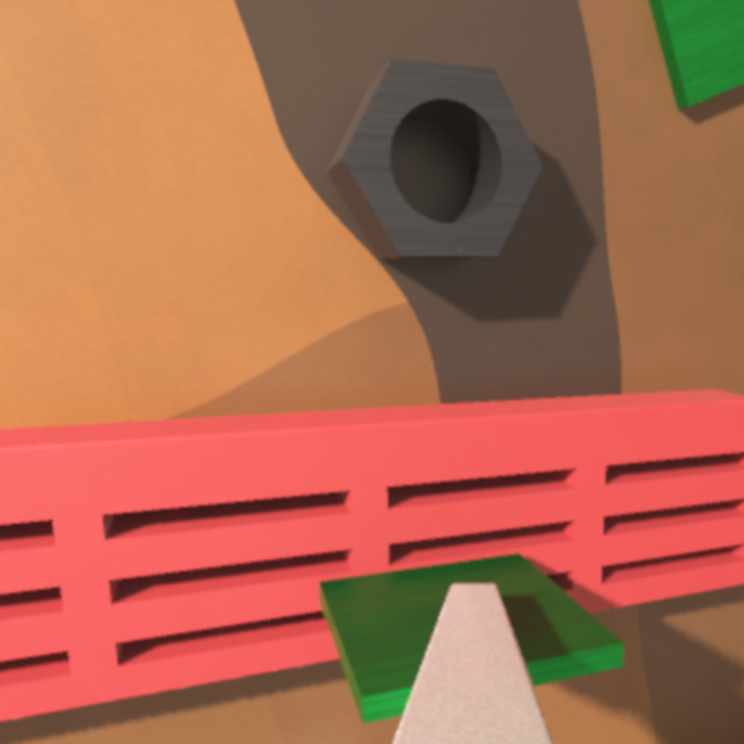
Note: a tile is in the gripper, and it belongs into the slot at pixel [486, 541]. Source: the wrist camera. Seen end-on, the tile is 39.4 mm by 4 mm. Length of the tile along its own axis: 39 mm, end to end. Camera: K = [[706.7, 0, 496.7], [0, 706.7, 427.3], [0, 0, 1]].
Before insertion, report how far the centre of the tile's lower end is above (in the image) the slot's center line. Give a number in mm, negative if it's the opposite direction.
-4.1
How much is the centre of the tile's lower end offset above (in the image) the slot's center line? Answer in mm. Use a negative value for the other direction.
-4.1
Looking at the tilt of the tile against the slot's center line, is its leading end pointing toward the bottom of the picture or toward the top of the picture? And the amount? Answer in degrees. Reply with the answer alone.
0°
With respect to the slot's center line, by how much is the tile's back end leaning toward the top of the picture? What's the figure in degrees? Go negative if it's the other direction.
0
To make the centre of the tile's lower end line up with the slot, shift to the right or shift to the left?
Right
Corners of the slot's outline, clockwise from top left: (388, 543), (575, 519), (574, 539), (388, 566)
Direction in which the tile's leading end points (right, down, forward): [-0.37, -0.19, 0.91]
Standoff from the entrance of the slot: 2.2 mm
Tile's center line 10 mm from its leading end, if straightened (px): (440, 596)
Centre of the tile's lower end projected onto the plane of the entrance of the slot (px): (421, 571)
